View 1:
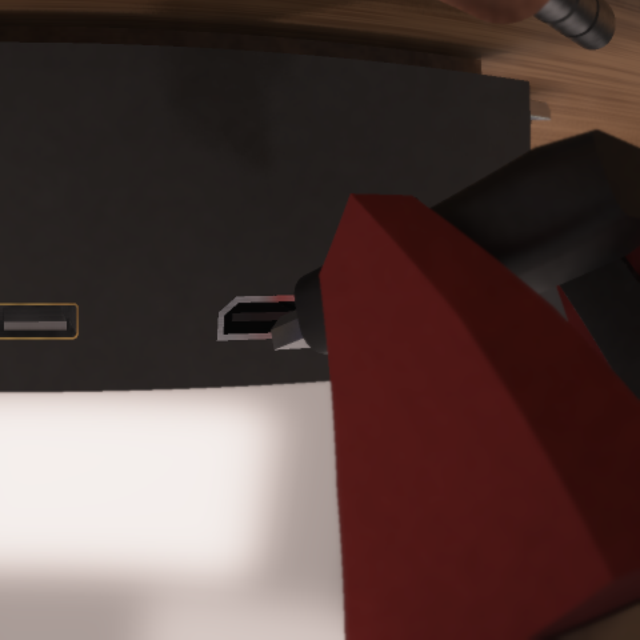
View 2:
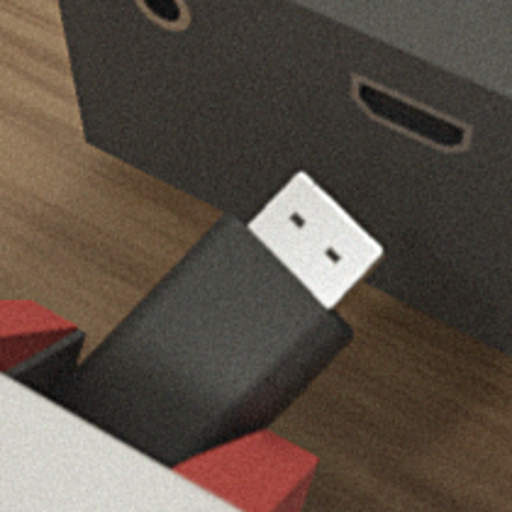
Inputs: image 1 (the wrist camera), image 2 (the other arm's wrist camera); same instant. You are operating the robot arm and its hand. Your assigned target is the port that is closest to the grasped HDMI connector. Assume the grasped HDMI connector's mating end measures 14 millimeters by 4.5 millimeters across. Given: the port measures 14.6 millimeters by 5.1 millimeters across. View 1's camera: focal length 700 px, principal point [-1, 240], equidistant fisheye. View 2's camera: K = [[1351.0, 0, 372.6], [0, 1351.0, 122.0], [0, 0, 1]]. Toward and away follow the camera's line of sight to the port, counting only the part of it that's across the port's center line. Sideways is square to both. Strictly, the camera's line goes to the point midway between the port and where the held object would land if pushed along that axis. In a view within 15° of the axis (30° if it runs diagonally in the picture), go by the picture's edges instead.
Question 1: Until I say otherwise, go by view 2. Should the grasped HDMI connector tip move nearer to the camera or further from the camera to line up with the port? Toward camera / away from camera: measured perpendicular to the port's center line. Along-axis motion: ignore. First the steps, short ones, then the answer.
View 2: tip at [345, 215], port at [410, 117]
View 1: tip at [307, 332], port at [266, 317]
Let g be the gap along the axis, d the offset away from view 2's camera, and s the offset to the right in view 2
s ≈ 0.4 mm
In view 2 it looks 13.7 mm out along the axis: 0.81 g + 0.58 d = 13.7
In view 1 it looks -1.1 mm across the axis (down is positive): -0.98 d + 0.19 s = -1.1
Solving: g = 16.1 mm, d = 1.2 mm
Answer: nearer

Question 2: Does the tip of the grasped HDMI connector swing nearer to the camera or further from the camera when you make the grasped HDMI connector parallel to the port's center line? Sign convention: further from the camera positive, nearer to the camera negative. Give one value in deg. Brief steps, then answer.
If it were straight, the grasped HDMI connector would be seen about 60° from end-on
It's seen about 91° from end-on
Its tail end leans 91 - 60 = 31° further from the camera, so its tip points nearer to the camera
Answer: 31

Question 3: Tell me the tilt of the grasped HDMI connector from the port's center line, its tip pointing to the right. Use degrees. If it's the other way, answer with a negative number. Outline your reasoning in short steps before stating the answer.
Tip at [345, 215]
30 mm back along its center line: [167, 401]
If it were straight, that would be at [203, 416]
The difference has a component of 39.2 px to the left
At about 9.03 px/mm, that's 39.2 / 9.03 = 4.3 mm
Its tail end leans asin(4.3 / 30) = 8° that way, so its tip points to the right
Answer: 8
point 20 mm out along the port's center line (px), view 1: [319, 348]
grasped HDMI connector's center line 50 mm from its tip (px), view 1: [629, 181]
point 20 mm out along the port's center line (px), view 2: [328, 233]
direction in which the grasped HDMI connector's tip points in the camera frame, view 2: [0.69, -0.72, 0.04]
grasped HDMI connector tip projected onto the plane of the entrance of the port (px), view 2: [409, 124]
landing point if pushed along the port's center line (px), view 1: [266, 309]
